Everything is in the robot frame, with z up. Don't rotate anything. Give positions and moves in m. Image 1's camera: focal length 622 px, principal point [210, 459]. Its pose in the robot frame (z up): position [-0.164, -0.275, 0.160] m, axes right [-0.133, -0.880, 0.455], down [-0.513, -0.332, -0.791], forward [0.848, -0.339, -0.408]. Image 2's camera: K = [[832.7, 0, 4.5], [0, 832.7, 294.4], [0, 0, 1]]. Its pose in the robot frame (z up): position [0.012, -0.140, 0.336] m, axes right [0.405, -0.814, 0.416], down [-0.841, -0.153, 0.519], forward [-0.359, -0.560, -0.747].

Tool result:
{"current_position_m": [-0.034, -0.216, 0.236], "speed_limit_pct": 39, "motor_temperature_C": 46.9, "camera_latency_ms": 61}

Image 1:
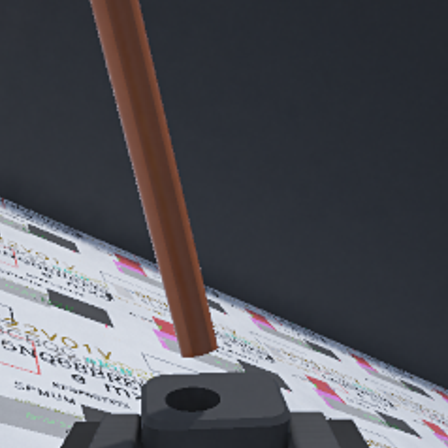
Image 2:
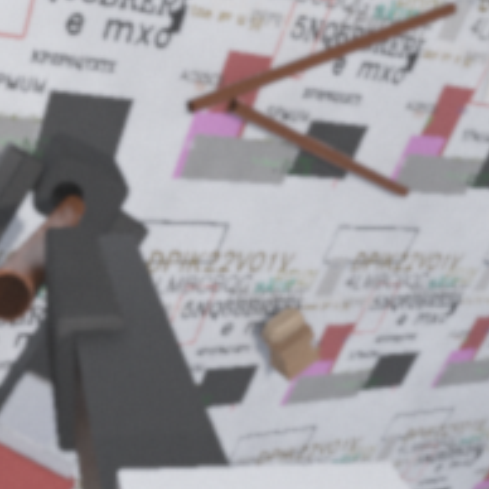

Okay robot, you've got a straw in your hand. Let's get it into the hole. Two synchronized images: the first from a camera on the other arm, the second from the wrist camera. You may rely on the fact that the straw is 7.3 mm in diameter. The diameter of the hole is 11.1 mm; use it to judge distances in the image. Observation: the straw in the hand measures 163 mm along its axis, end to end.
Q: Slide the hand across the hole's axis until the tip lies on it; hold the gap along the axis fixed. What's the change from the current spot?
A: [0.000, 0.001, -0.001]
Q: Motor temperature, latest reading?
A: 46.9 C
